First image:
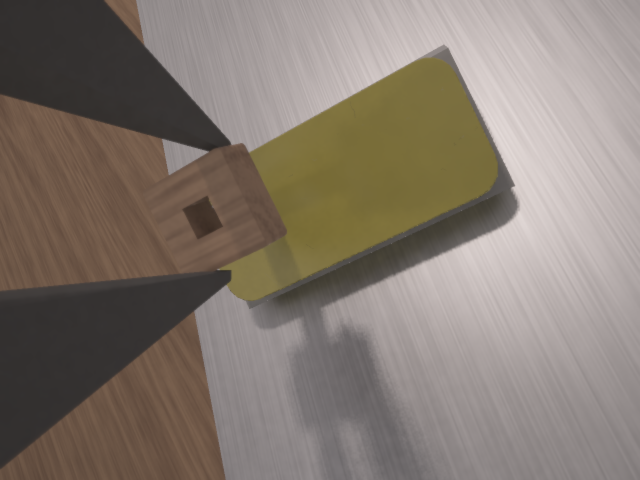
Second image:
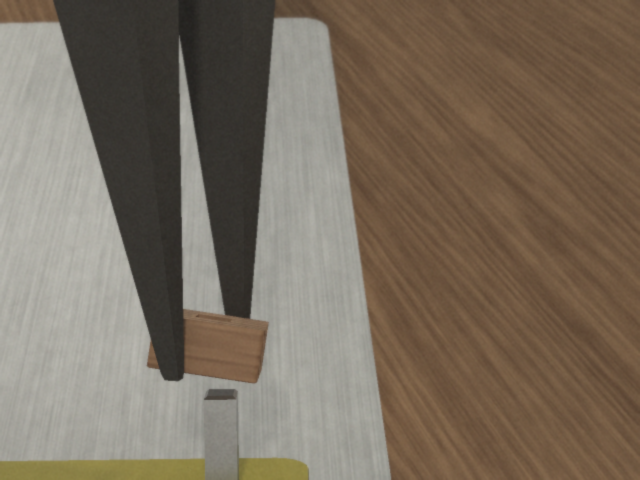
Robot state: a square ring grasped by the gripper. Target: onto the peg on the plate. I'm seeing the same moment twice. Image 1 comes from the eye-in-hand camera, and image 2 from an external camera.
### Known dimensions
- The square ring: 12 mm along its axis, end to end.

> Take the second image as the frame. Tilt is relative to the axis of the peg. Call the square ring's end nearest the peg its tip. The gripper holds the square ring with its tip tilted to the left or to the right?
The tip is tilted to the left.

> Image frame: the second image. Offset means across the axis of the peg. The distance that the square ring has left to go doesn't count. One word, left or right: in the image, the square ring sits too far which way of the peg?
left

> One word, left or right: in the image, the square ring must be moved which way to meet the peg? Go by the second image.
right

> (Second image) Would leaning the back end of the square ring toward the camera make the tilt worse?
No
